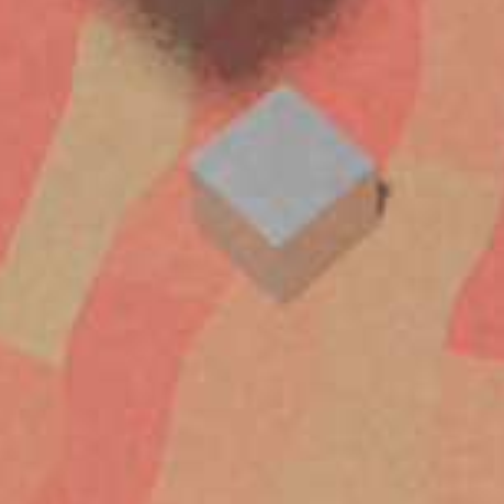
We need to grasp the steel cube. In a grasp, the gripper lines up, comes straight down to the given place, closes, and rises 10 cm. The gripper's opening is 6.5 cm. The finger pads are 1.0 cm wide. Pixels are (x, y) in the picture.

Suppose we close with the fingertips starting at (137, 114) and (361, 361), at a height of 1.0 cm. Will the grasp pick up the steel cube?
Yes.
